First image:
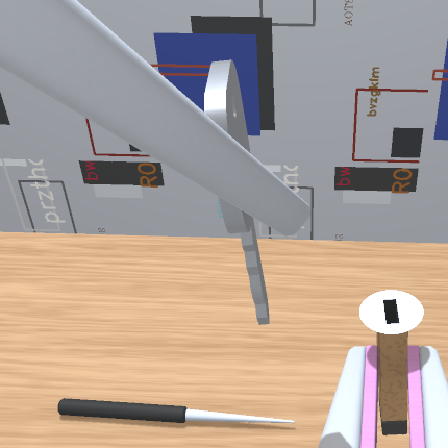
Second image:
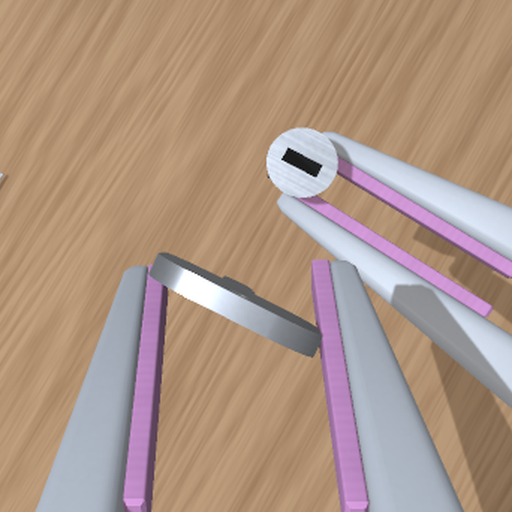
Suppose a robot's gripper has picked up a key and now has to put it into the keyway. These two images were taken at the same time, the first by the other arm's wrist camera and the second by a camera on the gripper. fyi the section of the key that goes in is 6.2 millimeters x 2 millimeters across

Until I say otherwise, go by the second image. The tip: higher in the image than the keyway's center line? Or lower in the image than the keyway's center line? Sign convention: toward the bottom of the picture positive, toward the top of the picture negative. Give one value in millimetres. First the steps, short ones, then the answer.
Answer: Tip at x=238, y=288, keyway at x=302, y=162
Gap along the axis ≈ 0.1 mm
Pushed straight in, it lands at x=238, y=288
Its miss has a component of 125.3 px toward the bottom of the picture
Scale that way ≈ 5.81 px/mm
Offset = 125.3 / 5.81 = 21.6 mm
So: +21.6
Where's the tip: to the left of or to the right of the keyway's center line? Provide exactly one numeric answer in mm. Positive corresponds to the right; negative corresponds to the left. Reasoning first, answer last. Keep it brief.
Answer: Tip at x=238, y=288, keyway at x=302, y=162
Gap along the axis ≈ 0.1 mm
Pushed straight in, it lands at x=238, y=288
Its miss has a component of 65.6 px to the left
Scale that way ≈ 5.87 px/mm
Offset = 65.6 / 5.87 = 11.2 mm
So: -11.2
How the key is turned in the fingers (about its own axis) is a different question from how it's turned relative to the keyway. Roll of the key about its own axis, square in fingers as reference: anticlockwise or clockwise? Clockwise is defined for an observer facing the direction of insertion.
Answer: Clockwise
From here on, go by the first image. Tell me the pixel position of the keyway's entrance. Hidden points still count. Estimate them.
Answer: x=391, y=311
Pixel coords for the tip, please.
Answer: x=264, y=321
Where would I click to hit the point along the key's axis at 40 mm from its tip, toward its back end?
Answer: x=228, y=133
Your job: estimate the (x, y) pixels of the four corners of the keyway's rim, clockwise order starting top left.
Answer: x=383, y=300, x=395, y=299, x=399, y=323, x=386, y=324
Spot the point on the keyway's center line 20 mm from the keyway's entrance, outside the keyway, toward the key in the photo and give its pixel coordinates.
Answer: x=389, y=226
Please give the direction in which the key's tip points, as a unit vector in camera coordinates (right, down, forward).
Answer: [0.09, 0.78, 0.62]
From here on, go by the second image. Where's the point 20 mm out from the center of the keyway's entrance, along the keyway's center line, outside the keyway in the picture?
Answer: x=309, y=150
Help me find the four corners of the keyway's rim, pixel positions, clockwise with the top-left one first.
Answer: x=288, y=147, x=322, y=165, x=316, y=177, x=281, y=159
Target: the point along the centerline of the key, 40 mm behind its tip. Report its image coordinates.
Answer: x=234, y=302
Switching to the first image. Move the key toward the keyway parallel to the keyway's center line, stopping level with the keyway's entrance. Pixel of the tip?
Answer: x=264, y=321
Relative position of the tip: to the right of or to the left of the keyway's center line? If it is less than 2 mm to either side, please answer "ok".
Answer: Left
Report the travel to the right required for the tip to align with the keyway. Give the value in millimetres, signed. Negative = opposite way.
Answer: +24.3
